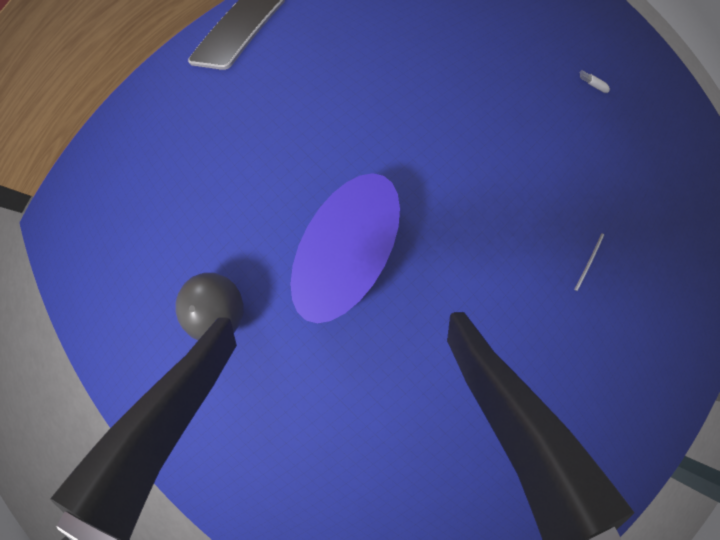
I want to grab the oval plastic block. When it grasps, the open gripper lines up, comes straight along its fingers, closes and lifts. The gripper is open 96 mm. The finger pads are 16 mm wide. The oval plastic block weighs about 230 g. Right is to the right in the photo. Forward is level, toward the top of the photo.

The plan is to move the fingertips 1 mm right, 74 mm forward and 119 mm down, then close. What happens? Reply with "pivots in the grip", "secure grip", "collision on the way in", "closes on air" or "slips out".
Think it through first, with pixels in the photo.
Open fingertips: (293, 227) and (408, 223)
Their height above the table: 16 mm
Way in: clear.
The fingers overlap it by 30 mm from their tips.
Width at the pads: 75 mm
Once gripped, the pads press on it about 10° from head-on.
Weight: about 230 g
Center of mass: (346, 249)
The pads can hold that.
Answer: secure grip

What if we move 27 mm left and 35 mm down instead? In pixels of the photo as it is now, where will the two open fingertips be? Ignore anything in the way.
(215, 324) and (381, 322)

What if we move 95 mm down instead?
(283, 318) and (413, 315)

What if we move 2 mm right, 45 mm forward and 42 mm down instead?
(265, 247) and (430, 242)

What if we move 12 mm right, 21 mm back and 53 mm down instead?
(286, 357) and (442, 352)

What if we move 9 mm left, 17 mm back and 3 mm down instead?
(221, 365) and (427, 364)

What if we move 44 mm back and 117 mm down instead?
(291, 369) and (407, 366)

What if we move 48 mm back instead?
(240, 430) and (444, 429)

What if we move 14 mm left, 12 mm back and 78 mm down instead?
(259, 337) and (396, 335)
